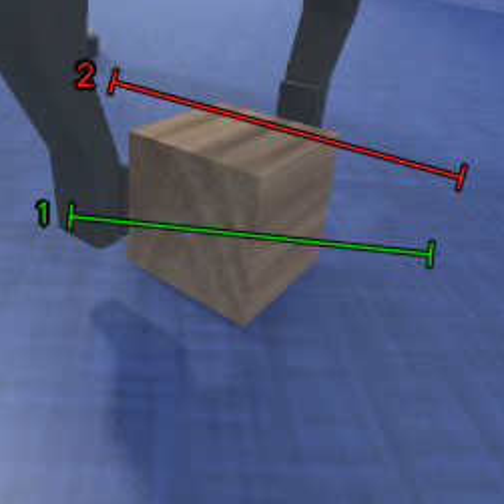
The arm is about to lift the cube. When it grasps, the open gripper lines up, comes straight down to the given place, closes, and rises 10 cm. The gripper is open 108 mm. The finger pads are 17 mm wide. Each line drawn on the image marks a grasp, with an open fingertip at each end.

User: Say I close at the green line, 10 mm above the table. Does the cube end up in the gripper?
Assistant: Yes
